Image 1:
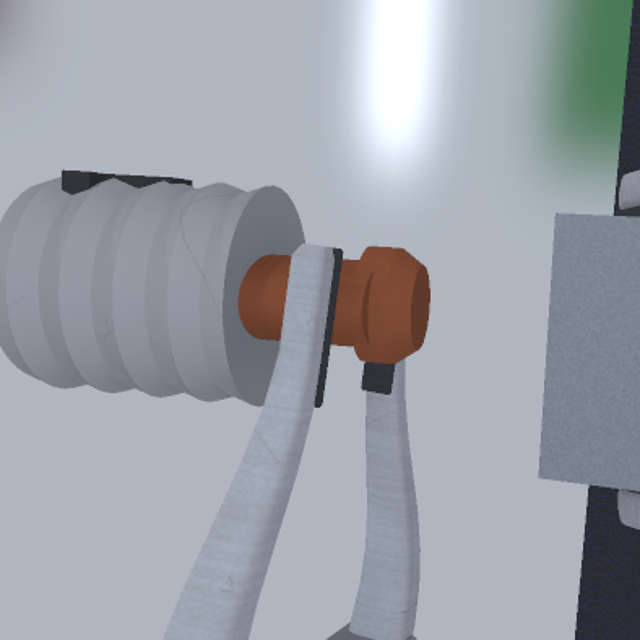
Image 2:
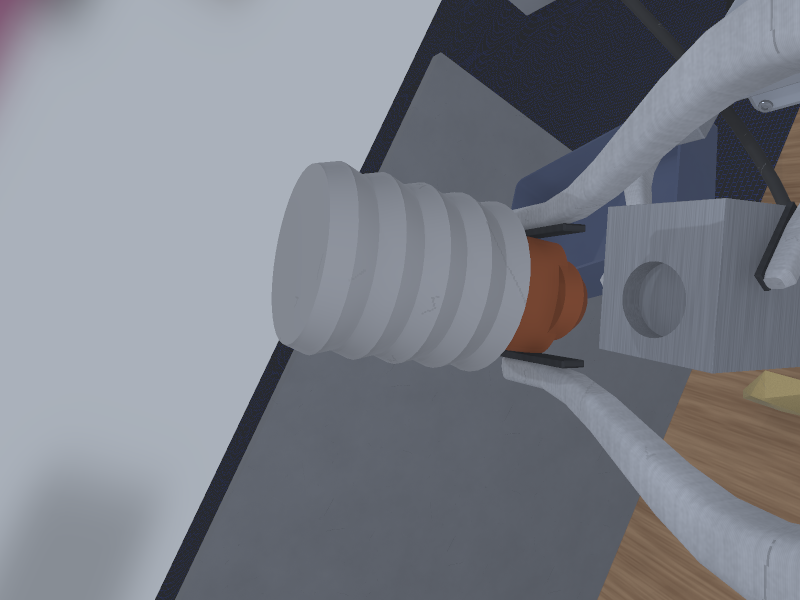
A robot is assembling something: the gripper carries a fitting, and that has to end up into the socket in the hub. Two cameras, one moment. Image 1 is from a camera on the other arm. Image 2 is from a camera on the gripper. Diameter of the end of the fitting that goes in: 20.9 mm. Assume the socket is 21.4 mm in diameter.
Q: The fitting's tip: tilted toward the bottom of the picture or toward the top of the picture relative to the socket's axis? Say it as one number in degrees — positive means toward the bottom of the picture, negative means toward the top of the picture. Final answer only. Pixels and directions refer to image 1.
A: -0.4
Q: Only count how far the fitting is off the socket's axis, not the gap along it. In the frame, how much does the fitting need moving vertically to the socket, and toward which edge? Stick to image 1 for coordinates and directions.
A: 1.7 mm, toward the bottom edge
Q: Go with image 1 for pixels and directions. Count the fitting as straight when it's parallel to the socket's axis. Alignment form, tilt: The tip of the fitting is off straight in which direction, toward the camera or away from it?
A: The tip is off straight by 7.6° away from the camera.
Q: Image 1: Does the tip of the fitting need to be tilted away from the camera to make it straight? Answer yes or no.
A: no
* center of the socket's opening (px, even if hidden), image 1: [582, 330]
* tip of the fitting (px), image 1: [420, 307]
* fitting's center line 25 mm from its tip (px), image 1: [287, 298]
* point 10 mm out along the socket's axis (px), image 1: [524, 325]
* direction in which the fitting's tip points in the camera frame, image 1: [0.99, 0.08, -0.15]
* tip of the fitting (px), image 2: [565, 301]
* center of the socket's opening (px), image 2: [652, 299]
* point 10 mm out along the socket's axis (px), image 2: [626, 299]
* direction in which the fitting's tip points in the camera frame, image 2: [0.89, 0.14, 0.44]
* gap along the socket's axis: 29.6 mm
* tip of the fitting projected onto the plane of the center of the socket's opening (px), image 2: [647, 302]
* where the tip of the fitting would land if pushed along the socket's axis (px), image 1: [583, 320]
